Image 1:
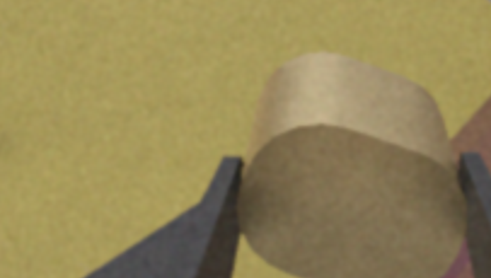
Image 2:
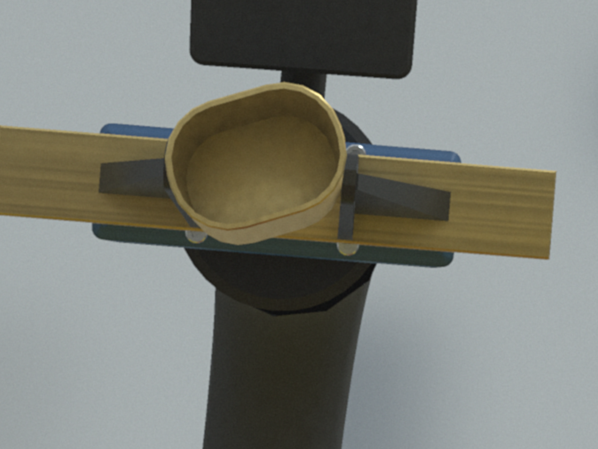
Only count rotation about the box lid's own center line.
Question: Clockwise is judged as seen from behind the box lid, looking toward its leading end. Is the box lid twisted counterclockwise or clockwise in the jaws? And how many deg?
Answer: 21° clockwise
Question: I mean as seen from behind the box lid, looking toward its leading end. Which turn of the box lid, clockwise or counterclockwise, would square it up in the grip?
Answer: counterclockwise
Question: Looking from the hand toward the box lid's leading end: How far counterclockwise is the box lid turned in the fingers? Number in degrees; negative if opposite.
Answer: -21
